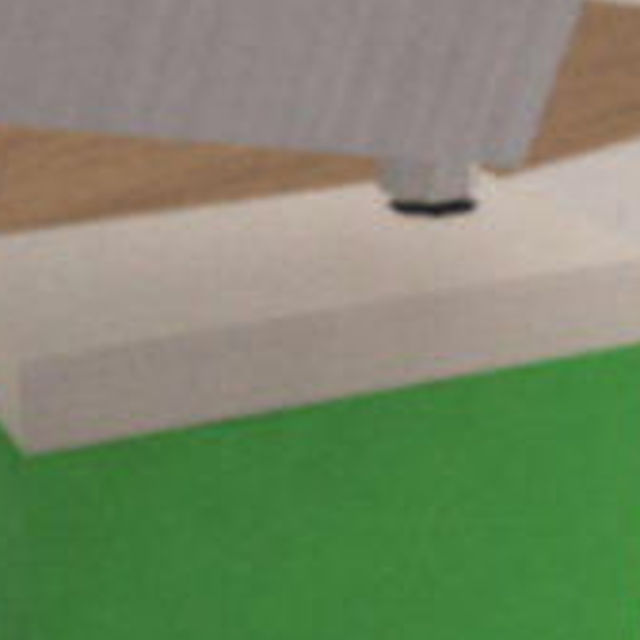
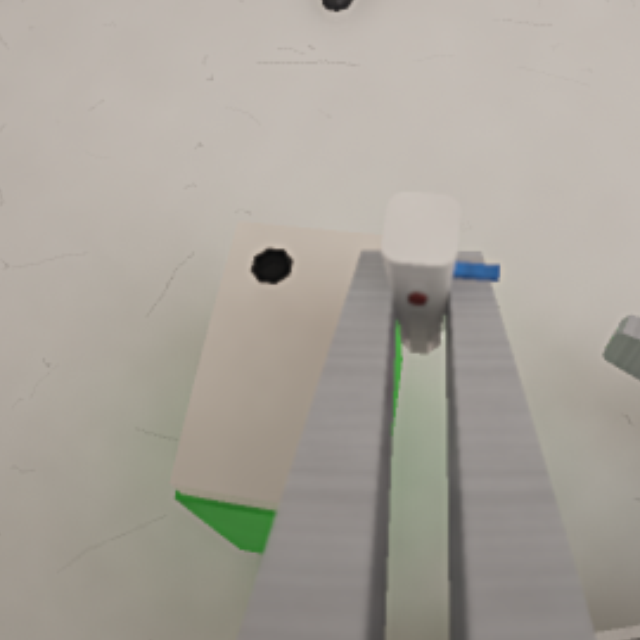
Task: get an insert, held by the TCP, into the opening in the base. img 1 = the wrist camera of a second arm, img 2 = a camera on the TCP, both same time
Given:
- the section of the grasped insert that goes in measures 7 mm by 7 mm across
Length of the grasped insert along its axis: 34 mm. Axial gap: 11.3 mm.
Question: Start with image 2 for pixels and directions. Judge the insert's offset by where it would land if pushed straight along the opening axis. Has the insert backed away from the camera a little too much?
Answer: No
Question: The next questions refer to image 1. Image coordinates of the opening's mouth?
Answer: (432, 204)
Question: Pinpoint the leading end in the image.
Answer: (428, 189)
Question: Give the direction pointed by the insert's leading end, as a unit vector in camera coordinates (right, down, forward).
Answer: [0.03, 0.88, 0.47]
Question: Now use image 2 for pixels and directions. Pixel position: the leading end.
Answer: (421, 336)
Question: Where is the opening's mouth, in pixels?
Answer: (271, 265)
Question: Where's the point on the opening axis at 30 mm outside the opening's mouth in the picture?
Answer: (244, 175)
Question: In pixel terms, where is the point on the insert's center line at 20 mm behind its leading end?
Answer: (421, 279)
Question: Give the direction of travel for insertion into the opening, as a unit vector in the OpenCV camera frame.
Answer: [0.01, 0.60, 0.80]
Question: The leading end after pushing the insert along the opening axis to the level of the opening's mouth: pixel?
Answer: (421, 362)
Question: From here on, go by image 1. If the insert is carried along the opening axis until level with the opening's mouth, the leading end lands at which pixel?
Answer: (425, 336)
